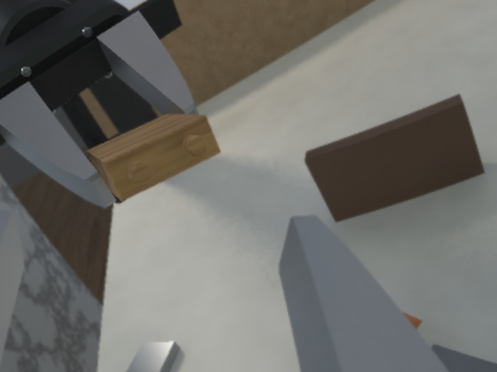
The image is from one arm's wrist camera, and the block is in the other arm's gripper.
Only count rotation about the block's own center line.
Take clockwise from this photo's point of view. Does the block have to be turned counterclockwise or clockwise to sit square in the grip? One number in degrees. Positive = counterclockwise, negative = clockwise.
+11
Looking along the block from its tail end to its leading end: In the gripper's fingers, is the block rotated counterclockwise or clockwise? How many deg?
11° counterclockwise
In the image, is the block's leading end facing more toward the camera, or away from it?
toward
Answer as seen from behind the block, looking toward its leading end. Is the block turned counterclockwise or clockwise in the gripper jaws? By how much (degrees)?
11° counterclockwise
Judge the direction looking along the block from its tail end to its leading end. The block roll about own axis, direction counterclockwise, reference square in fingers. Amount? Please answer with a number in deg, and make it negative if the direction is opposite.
+11
